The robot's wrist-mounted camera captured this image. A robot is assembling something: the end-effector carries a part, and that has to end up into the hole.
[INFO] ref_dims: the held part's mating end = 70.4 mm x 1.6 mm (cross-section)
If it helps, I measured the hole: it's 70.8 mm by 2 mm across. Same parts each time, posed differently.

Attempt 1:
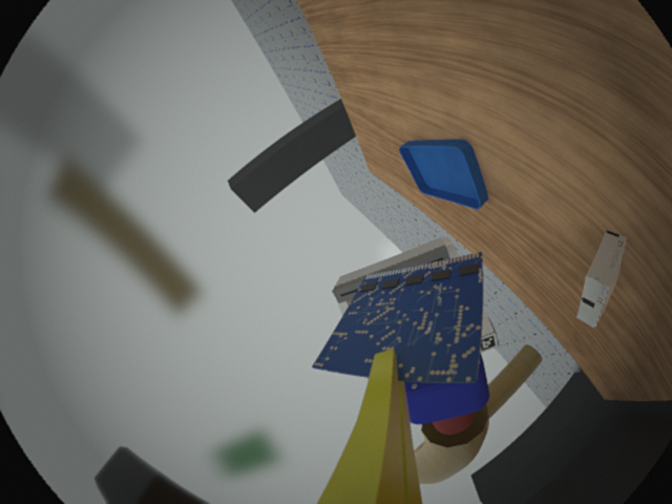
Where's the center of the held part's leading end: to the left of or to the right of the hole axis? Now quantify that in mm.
17 mm right
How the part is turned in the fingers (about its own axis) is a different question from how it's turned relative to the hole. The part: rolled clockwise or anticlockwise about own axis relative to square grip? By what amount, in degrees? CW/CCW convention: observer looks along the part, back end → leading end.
1° clockwise
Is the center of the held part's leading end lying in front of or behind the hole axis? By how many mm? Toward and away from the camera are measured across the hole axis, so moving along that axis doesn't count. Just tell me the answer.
14 mm in front
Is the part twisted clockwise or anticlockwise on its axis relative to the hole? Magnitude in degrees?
0°
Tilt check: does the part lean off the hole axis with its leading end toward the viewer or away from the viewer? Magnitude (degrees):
16° toward
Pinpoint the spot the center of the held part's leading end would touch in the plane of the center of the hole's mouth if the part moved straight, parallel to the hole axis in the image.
(417, 257)

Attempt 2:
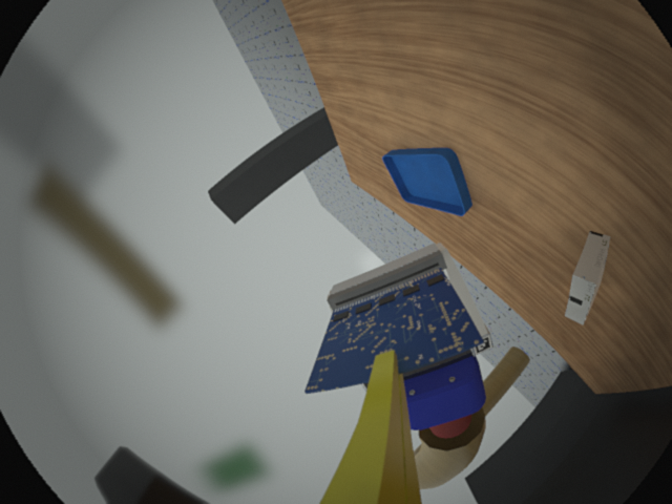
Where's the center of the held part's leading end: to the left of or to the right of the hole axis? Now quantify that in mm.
0 mm
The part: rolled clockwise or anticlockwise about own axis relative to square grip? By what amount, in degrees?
0°
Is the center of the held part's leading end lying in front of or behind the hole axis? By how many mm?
0 mm
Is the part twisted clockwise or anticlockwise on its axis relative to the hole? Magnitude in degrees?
0°
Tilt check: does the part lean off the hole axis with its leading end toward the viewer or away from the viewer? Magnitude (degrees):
0°
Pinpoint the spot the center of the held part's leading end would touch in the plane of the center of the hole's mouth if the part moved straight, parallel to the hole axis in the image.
(385, 285)

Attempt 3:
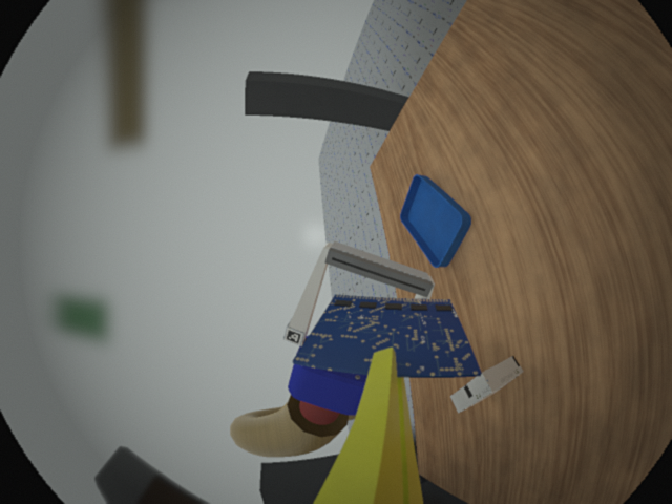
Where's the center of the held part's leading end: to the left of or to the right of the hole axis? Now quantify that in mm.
7 mm right
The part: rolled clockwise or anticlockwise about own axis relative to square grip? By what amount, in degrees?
25° clockwise
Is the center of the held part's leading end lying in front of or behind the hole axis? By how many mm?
4 mm behind
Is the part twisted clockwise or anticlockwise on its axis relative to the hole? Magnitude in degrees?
19° anticlockwise
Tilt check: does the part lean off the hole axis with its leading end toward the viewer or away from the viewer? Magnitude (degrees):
5° away
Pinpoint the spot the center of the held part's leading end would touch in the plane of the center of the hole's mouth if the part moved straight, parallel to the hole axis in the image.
(390, 279)

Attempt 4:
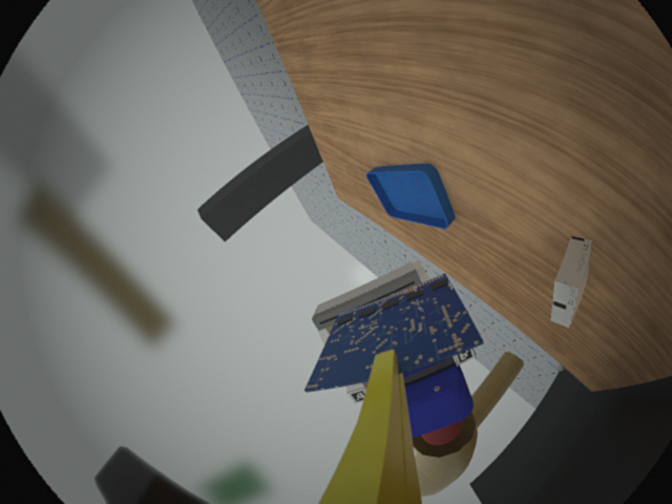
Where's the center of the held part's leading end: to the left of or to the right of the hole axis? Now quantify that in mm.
16 mm right
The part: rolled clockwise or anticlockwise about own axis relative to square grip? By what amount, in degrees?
0°
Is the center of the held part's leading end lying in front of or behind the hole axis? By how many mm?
10 mm in front
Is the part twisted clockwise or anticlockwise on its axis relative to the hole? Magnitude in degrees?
2° clockwise
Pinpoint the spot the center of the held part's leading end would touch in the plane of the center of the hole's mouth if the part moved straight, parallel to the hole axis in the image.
(388, 288)

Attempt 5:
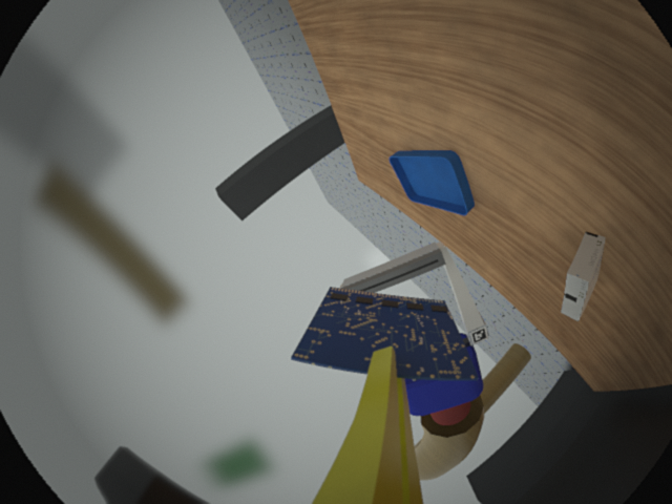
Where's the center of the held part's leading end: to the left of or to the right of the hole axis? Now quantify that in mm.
2 mm left
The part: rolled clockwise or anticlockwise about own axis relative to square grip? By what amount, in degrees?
31° clockwise
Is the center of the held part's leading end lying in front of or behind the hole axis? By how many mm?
2 mm in front
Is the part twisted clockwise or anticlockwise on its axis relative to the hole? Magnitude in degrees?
31° clockwise
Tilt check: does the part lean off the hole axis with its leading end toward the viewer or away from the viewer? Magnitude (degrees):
3° away
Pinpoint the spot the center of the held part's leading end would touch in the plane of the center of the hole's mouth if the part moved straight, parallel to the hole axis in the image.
(388, 276)

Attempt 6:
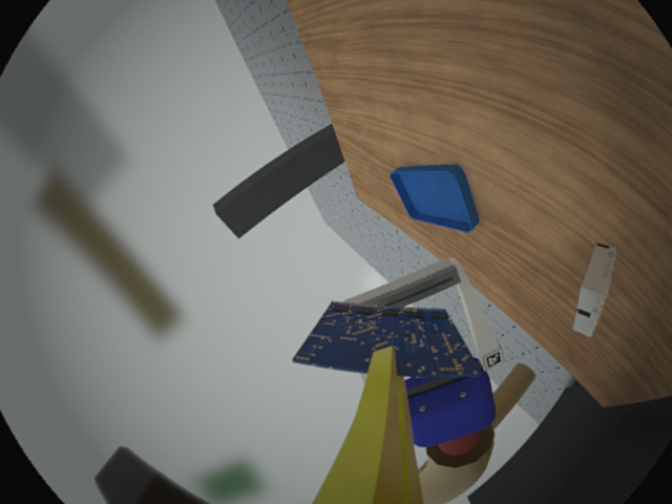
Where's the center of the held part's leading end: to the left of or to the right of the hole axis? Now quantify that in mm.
7 mm left
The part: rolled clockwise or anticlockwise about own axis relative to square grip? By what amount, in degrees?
28° clockwise
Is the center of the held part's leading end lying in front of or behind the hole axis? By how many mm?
2 mm behind
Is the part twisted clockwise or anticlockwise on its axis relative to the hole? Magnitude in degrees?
27° clockwise
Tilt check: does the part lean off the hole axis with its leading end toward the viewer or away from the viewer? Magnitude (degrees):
5° away
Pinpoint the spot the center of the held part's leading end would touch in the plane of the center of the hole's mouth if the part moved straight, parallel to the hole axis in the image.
(388, 304)

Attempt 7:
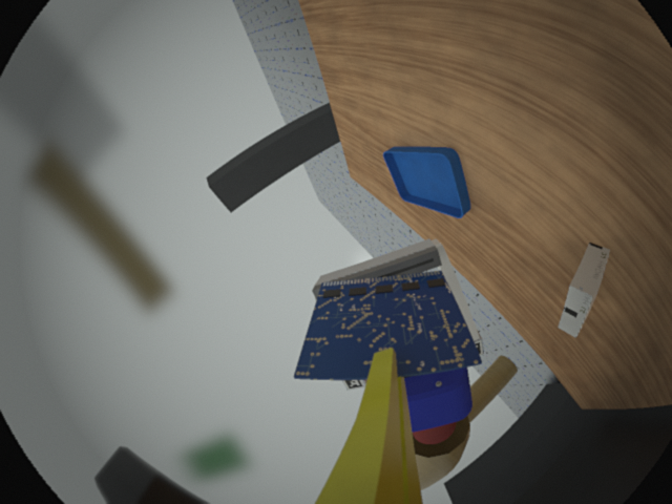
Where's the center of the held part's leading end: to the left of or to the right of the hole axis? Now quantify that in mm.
4 mm right
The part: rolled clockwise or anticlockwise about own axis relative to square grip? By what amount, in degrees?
19° clockwise
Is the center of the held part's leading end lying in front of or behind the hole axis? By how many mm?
1 mm in front
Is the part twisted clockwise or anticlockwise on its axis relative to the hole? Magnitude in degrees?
14° clockwise
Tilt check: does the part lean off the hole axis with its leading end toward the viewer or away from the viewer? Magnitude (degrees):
8° toward
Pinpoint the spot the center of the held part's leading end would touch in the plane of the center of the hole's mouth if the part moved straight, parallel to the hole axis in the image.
(381, 277)

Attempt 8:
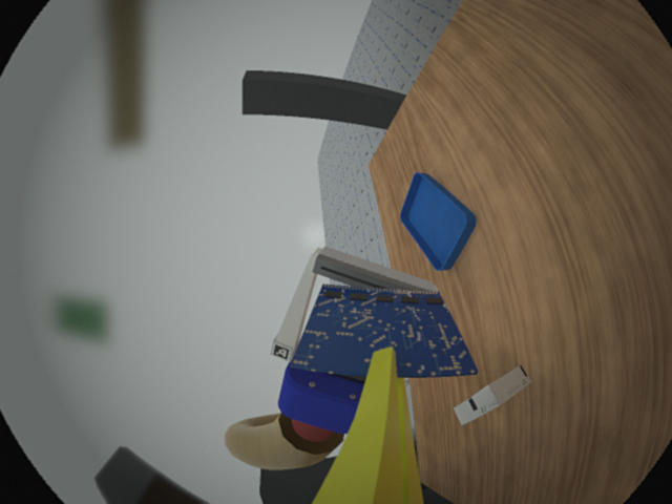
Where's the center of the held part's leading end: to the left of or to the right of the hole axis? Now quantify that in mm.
3 mm right
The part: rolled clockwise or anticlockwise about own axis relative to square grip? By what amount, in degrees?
29° clockwise
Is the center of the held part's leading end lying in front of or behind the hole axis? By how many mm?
1 mm behind
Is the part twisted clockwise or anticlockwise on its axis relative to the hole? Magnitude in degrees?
15° anticlockwise
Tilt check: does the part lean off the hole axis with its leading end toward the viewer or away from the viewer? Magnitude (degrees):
1° toward
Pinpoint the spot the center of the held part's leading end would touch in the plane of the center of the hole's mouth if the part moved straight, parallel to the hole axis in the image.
(381, 288)
